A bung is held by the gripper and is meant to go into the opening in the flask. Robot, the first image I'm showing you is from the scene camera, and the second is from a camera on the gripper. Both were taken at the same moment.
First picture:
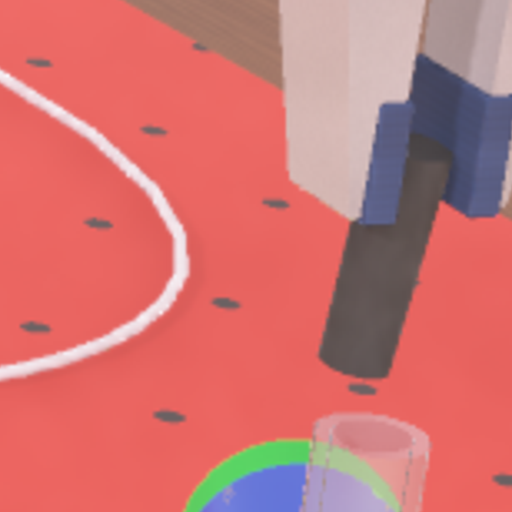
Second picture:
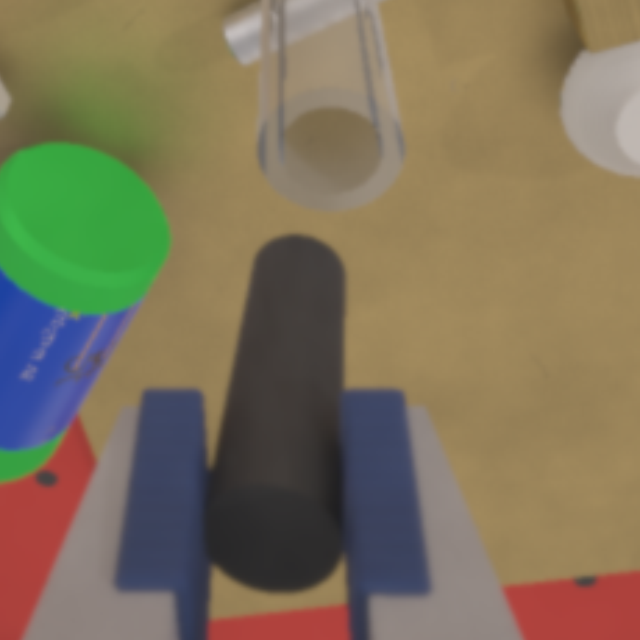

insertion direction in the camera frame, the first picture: [-0.13, 0.88, 0.46]
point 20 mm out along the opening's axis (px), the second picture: (340, 277)
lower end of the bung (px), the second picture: (298, 273)
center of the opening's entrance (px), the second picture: (330, 150)
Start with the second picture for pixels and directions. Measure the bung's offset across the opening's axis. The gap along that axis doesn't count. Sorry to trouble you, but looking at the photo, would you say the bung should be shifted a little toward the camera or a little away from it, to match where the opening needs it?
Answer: toward
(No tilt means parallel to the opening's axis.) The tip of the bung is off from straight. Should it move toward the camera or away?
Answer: toward
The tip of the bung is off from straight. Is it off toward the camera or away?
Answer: away
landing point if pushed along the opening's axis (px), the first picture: (348, 399)
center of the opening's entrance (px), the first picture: (372, 435)
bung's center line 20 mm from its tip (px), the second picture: (283, 414)
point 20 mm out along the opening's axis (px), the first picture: (393, 301)
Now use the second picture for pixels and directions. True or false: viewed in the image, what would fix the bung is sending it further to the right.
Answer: True
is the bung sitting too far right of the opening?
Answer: no
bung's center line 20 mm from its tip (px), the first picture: (389, 233)
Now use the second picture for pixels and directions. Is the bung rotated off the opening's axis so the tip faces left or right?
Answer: right
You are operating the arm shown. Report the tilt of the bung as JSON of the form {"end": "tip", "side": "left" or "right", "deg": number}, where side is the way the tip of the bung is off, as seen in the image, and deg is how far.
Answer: {"end": "tip", "side": "right", "deg": 5.0}
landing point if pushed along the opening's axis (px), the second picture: (297, 241)
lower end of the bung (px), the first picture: (353, 363)
